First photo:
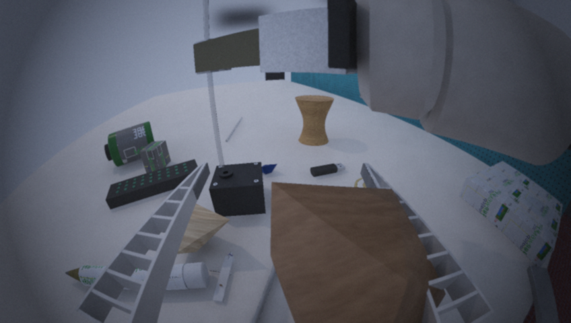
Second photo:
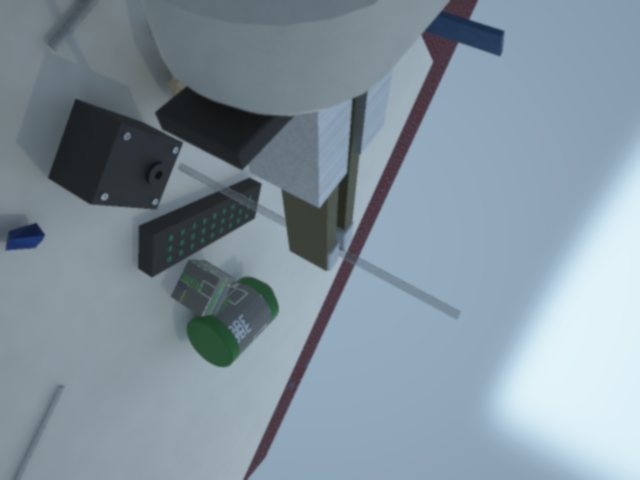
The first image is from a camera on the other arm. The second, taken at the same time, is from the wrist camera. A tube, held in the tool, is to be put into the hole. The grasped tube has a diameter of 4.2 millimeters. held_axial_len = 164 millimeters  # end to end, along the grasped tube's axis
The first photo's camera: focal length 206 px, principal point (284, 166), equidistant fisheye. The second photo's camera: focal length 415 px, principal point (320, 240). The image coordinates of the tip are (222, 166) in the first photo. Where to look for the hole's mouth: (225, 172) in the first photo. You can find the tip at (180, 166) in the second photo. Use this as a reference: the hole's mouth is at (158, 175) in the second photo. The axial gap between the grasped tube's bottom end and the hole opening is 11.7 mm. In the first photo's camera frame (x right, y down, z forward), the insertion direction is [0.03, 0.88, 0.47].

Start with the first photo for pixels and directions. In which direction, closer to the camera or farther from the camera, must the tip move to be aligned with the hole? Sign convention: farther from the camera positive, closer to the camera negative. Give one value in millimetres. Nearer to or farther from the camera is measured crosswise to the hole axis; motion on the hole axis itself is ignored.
10.1
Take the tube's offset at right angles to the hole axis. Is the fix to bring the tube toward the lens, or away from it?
Away from the lens, 10.1 mm.
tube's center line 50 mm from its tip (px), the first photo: (213, 109)
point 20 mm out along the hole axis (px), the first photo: (222, 153)
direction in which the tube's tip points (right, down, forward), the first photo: [0.03, 0.88, 0.47]
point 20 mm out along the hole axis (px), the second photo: (185, 189)
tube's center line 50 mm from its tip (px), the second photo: (252, 205)
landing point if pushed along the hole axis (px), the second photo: (165, 158)
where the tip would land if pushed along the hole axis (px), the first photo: (224, 178)
